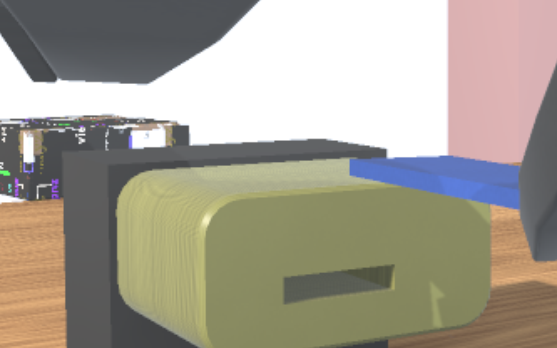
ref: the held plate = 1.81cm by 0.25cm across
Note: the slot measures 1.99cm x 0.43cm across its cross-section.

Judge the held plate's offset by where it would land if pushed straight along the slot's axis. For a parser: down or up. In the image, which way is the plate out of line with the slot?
up
